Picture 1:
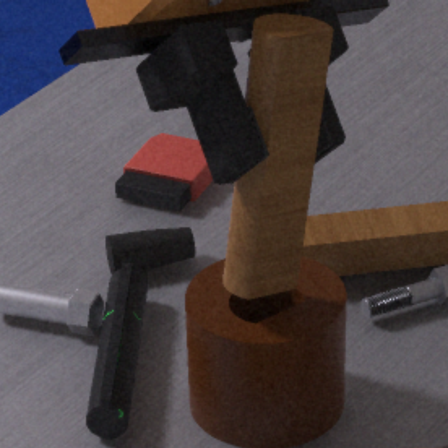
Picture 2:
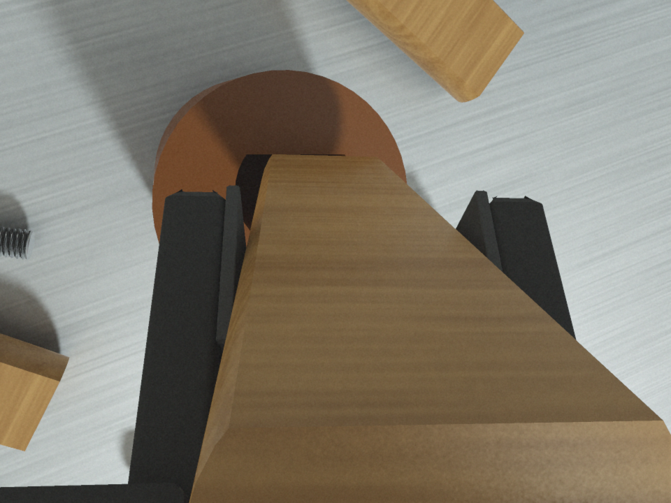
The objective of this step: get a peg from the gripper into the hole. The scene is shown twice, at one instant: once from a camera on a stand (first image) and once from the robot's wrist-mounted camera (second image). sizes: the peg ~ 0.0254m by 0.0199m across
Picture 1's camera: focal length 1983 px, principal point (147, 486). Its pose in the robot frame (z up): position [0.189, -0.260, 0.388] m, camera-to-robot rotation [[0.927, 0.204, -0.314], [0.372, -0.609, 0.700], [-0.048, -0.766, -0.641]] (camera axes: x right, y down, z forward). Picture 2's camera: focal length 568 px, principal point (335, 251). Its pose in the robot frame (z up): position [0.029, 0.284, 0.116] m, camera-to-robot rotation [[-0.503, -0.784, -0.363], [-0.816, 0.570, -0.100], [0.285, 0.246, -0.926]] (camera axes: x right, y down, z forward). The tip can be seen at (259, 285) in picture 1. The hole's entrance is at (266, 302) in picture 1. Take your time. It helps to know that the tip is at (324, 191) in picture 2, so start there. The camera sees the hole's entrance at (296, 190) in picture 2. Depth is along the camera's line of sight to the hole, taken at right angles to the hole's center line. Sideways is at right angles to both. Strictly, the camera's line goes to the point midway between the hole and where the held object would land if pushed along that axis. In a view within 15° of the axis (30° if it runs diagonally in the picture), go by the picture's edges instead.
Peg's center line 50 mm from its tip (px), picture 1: (278, 146)
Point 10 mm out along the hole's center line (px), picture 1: (266, 277)
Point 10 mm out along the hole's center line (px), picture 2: (307, 198)
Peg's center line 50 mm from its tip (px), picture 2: (351, 276)
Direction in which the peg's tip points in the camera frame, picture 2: [-0.08, -0.30, 0.95]
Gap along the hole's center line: 9.0 mm
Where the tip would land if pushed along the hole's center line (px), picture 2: (313, 185)
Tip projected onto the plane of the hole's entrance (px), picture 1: (260, 307)
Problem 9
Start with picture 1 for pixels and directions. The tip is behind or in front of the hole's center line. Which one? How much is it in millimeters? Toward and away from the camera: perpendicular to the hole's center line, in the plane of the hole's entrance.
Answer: In front, 3.0 mm
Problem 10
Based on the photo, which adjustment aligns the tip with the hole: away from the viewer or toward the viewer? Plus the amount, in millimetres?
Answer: Away, 3.0 mm
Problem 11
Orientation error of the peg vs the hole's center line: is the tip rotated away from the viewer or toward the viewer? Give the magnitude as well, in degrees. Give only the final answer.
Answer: Toward, 9.5°
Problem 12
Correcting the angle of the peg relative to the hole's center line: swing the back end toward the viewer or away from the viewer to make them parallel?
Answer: Toward
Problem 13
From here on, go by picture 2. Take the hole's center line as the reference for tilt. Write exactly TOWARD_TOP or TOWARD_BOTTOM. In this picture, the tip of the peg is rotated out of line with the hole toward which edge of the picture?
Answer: TOWARD_TOP
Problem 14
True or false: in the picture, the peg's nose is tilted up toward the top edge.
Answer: True
